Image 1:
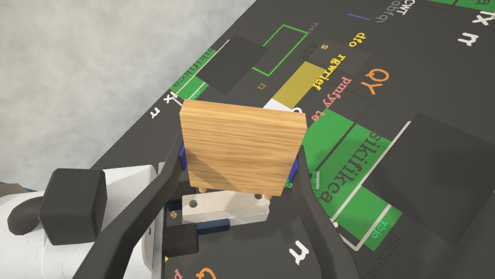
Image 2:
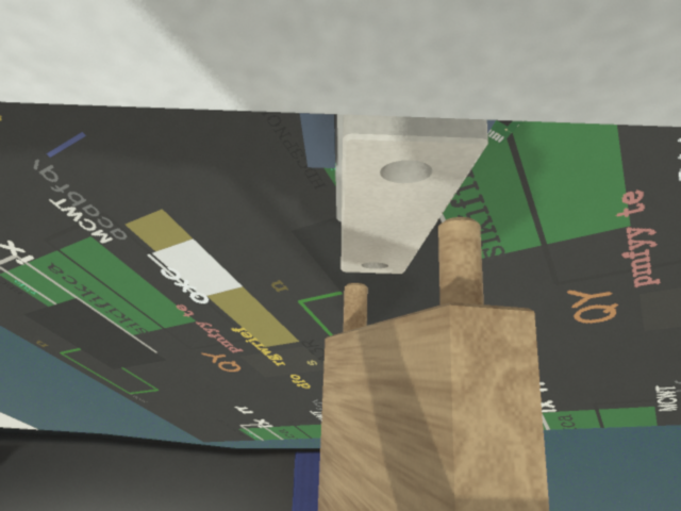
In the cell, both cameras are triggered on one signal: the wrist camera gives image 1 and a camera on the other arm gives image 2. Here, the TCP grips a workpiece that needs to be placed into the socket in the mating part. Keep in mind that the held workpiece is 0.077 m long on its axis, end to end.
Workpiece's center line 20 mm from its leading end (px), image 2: (392, 376)
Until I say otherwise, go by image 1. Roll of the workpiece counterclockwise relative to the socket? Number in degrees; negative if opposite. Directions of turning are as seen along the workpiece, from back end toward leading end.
-15
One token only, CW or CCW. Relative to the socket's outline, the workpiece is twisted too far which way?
CW
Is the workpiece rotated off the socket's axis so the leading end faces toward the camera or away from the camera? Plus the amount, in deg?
0 degrees
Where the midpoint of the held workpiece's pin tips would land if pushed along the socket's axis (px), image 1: (235, 195)
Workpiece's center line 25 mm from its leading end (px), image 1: (237, 173)
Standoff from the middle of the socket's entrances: 3 mm
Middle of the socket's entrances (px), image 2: (385, 233)
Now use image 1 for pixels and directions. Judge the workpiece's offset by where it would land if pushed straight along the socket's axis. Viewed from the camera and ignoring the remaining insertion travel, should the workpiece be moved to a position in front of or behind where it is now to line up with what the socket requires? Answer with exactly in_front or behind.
in_front
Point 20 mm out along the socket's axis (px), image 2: (384, 355)
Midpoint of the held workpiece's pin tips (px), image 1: (235, 193)
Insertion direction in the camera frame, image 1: [-0.09, 0.67, 0.74]
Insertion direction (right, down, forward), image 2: [0.03, -0.97, 0.25]
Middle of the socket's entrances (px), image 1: (226, 199)
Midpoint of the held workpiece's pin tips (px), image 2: (393, 262)
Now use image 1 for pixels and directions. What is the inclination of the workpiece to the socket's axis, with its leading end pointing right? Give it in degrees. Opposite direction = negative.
0
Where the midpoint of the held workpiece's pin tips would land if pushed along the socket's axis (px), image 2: (393, 244)
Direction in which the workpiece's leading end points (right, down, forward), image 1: [-0.09, 0.67, 0.74]
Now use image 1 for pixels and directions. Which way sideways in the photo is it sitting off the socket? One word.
right
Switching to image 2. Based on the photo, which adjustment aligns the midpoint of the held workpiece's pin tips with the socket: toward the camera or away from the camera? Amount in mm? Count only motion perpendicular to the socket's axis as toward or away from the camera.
7 mm toward
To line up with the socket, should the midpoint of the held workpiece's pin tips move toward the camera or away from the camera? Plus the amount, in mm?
7 mm toward
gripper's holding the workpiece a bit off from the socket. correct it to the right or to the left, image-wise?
to the left
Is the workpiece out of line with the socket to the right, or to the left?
right
